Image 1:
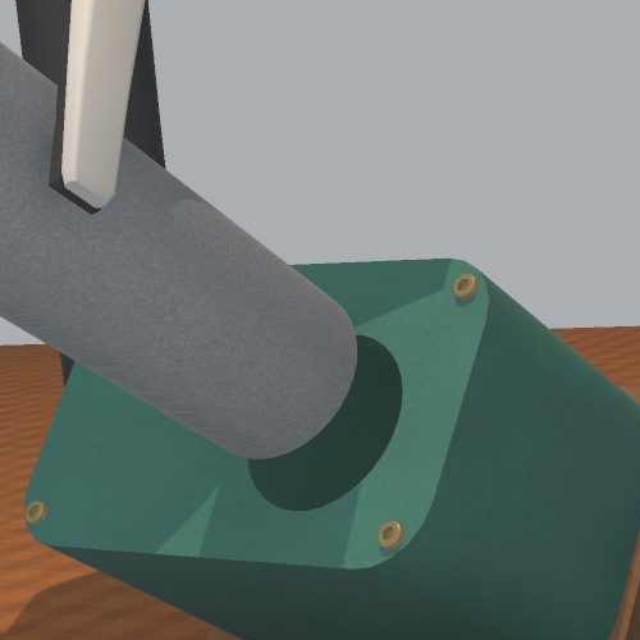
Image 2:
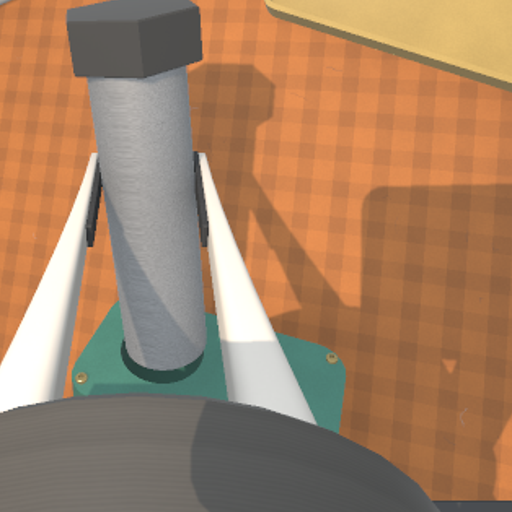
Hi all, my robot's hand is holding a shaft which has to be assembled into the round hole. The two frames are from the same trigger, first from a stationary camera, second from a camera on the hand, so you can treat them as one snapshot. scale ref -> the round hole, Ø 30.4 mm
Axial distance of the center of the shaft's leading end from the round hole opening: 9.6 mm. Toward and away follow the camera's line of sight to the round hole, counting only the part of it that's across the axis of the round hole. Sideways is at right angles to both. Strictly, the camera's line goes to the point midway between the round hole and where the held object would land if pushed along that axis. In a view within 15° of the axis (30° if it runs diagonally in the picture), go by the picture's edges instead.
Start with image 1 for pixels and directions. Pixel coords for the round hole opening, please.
[323, 421]
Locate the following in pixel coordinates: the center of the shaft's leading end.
[278, 372]
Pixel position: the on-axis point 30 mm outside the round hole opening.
[193, 336]
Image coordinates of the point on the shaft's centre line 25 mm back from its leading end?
[179, 305]
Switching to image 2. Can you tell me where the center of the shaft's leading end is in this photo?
[166, 339]
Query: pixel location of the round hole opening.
[162, 349]
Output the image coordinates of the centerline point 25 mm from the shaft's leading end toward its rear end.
[159, 281]
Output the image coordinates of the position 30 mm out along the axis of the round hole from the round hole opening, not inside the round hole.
[162, 286]
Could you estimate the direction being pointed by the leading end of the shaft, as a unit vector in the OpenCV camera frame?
[0.09, 0.92, 0.39]
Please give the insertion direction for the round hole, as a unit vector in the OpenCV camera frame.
[0.00, 0.88, 0.47]
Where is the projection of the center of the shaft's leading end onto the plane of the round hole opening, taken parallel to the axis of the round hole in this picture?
[165, 359]
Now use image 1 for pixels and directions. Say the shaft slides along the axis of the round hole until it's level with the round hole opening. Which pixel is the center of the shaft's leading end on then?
[317, 398]
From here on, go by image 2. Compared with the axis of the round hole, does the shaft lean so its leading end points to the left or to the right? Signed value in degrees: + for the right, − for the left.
6
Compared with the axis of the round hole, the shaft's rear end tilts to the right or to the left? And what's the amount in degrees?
6° left
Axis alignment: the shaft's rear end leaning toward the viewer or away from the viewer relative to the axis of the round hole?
away
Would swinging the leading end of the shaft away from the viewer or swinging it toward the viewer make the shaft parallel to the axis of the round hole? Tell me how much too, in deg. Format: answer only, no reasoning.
5° away
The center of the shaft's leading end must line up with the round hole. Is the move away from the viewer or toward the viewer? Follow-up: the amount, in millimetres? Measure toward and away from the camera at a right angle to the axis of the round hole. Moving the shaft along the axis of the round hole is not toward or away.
4.6 mm away
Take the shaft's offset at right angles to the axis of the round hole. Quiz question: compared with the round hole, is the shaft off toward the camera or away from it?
Toward it
